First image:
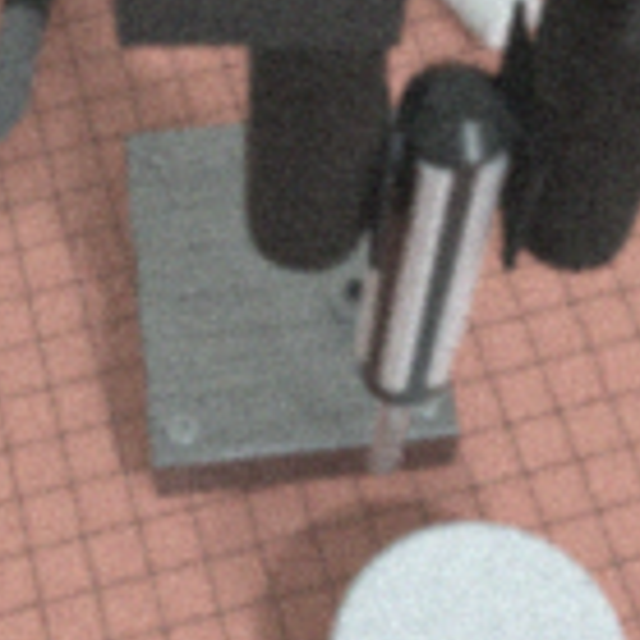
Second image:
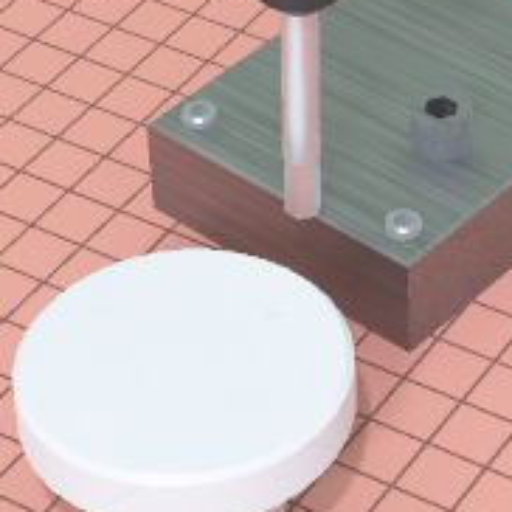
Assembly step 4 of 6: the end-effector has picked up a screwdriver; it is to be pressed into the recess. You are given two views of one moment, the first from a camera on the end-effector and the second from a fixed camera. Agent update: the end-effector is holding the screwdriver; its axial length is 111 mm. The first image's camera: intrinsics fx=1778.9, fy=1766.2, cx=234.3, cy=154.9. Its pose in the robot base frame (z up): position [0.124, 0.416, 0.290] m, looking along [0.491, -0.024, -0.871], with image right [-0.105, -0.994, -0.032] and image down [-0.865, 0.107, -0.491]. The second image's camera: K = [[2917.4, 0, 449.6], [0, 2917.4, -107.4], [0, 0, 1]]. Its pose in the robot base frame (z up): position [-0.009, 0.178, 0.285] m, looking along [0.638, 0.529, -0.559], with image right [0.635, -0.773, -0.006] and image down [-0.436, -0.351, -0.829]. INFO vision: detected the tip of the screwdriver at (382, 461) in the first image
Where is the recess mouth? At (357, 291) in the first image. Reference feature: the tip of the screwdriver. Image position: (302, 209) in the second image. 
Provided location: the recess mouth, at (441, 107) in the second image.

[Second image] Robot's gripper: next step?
Turn the screwdriver 6 degrees counterclockwise, as seen from its rear end. Move the screwdriver 20.0 mm right and 22.1 mm away from the camera. Then slide it straight in.
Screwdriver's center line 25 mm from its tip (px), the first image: (394, 403)
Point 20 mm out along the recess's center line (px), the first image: (361, 237)
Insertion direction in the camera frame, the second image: [0.01, 0.83, 0.56]
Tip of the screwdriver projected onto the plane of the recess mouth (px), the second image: (302, 210)
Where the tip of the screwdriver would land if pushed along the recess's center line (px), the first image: (382, 462)
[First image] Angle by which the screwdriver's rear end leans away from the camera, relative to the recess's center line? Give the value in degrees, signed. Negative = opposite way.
0
